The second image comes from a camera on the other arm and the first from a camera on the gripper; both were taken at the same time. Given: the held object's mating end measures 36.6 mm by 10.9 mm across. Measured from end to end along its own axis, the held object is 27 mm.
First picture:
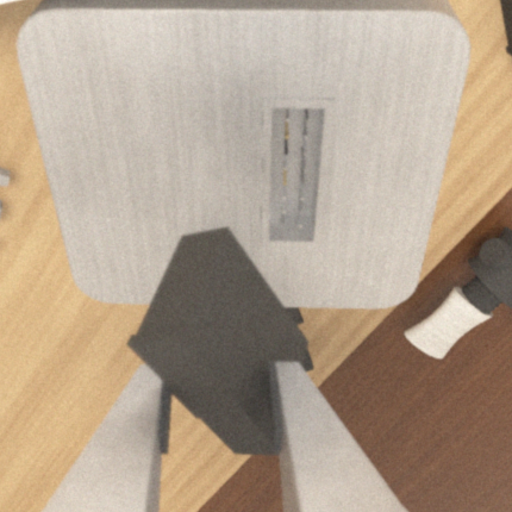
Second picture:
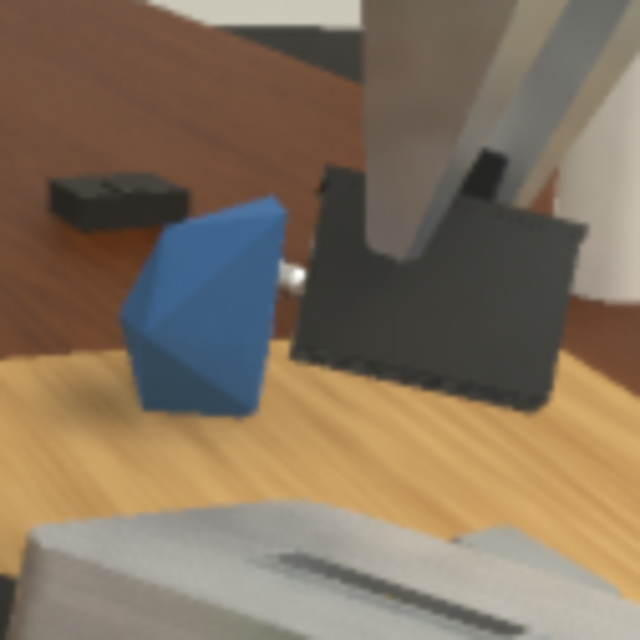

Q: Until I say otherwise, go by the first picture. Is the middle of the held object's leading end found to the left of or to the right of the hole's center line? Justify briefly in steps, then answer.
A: Leading end at (249, 290), hole at (294, 180)
Gap along the axis ≈ 27.9 mm
Pushed straight in, it lands at (252, 209)
Its miss has a component of 41.7 px left
Scale that way ≈ 4.24 px/mm
Offset = 41.7 / 4.24 = 9.8 mm
=> Left
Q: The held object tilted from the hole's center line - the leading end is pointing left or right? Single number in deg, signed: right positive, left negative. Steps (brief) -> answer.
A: Leading end at (249, 290)
20 mm back along its center line: (221, 372)
If it were straight, that would be at (246, 366)
The difference has a component of 25.6 px left
At about 5.36 px/mm, that's 25.6 / 5.36 = 4.8 mm
Its rear end leans asin(4.8 / 20) = 14° that way, so its leading end points right
=> 14
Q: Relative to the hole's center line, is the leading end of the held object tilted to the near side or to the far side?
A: Near side
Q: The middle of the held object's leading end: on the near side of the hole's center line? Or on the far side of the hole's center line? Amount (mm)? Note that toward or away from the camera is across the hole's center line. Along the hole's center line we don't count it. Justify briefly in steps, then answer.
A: The first picture: leading end at (249, 290), hole at (294, 180)
The second picture: leading end at (416, 381), hole at (398, 592)
Let g be the gap along the axis, d the offset away from the first picture's camera, and s the offset to the right in the first picture
s ≈ -9.8 mm
In the first picture it looks 22.3 mm out along the axis: 0.57 g + 0.82 d + 0.05 s = 22.3
In the second picture it looks 29.7 mm out along the axis: 0.98 g + 0.06 d - 0.18 s = 29.7
Solving: g = 28.0 mm, d = 8.3 mm
=> Far side, 8.3 mm
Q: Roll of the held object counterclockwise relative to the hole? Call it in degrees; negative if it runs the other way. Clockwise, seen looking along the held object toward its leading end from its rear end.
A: 28
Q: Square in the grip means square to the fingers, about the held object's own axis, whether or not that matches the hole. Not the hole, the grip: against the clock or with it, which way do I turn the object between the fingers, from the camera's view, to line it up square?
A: with
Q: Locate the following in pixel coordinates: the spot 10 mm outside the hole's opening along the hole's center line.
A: (295, 206)
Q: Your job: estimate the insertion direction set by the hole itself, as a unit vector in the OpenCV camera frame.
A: [0.04, -0.65, 0.76]
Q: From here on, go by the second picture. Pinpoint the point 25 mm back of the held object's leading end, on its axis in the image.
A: (450, 215)
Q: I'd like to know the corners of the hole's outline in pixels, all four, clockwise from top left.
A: (263, 557), (299, 551), (534, 629), (507, 638)
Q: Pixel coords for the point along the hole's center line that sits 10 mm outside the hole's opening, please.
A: (416, 523)
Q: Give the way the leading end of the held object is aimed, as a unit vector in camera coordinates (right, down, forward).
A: [-0.20, 0.98, 0.02]
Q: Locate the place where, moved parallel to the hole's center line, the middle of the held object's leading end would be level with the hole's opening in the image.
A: (370, 569)
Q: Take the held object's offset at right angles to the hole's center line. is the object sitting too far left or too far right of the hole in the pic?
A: too far left
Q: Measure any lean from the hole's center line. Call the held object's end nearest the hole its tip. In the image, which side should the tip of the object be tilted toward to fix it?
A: Left
